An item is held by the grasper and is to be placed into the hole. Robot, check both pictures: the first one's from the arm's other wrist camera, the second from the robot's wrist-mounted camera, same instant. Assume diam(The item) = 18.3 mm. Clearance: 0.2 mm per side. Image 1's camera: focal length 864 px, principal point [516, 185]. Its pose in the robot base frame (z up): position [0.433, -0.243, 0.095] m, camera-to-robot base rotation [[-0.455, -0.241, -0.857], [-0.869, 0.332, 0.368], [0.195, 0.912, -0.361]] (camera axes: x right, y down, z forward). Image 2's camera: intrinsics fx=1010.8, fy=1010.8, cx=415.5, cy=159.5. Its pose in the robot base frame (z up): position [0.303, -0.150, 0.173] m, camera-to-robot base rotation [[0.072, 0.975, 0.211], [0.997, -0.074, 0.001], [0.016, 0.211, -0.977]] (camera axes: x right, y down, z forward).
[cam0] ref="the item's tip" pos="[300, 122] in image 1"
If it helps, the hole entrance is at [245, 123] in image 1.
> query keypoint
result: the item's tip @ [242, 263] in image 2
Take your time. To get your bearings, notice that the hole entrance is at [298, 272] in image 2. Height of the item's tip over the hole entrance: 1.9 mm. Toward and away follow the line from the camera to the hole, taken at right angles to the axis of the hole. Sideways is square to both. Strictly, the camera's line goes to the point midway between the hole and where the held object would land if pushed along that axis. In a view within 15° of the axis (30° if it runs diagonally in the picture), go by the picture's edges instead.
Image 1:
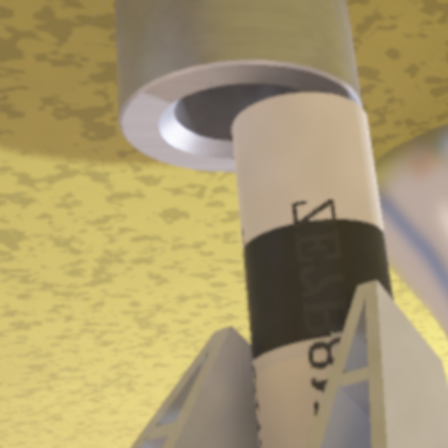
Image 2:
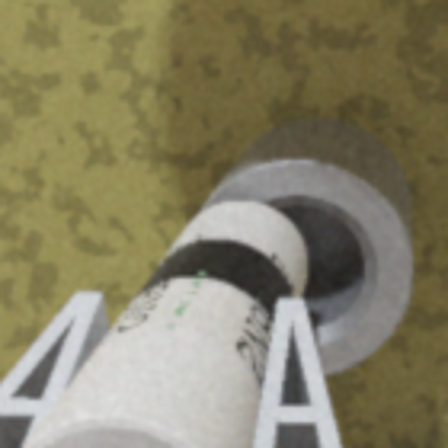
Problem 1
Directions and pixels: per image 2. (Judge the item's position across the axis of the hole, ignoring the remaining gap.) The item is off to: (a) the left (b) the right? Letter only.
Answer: a
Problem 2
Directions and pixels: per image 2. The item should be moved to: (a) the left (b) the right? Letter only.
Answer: b
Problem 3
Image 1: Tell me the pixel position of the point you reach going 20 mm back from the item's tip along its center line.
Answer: [316, 257]
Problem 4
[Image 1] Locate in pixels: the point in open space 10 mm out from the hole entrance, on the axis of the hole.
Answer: [251, 188]
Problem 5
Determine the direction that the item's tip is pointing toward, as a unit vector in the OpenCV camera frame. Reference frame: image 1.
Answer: [-0.20, -0.91, 0.36]
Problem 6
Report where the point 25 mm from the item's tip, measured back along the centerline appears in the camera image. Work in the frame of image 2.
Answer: [209, 330]
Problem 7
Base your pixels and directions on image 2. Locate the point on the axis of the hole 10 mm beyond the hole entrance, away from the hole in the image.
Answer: [291, 296]
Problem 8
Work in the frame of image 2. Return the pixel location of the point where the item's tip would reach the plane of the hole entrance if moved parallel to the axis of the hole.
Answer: [244, 259]
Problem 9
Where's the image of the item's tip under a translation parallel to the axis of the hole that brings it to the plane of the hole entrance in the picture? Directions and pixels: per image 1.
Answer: [299, 110]
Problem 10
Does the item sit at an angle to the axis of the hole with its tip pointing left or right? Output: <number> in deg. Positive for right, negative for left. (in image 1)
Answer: 0
